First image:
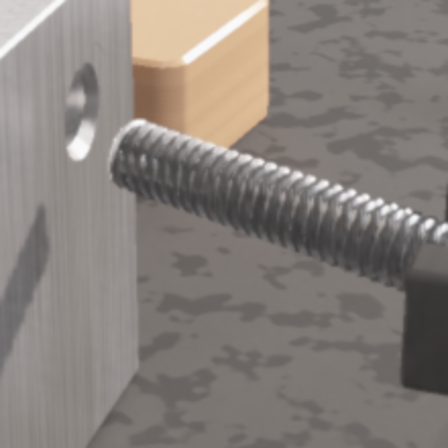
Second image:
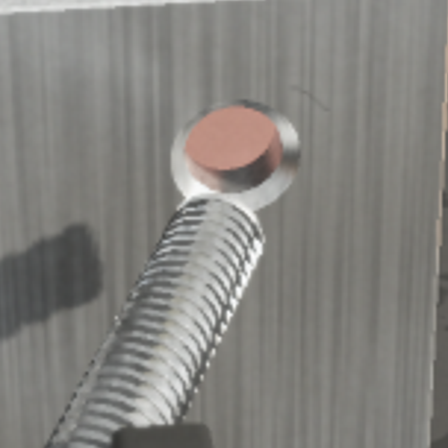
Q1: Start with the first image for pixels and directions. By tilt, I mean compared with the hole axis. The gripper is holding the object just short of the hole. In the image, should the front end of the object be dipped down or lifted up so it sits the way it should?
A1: down
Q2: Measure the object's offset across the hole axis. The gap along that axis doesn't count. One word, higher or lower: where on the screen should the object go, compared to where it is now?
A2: higher
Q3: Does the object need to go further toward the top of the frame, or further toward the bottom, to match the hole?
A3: Further toward the top
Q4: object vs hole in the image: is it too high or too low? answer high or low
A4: low
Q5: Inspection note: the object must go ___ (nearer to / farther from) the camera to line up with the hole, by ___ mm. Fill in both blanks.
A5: Farther from, 1 mm
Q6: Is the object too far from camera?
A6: No
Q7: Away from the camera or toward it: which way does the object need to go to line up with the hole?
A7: away
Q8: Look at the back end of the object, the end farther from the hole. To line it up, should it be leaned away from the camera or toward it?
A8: Away
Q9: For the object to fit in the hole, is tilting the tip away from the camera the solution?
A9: No
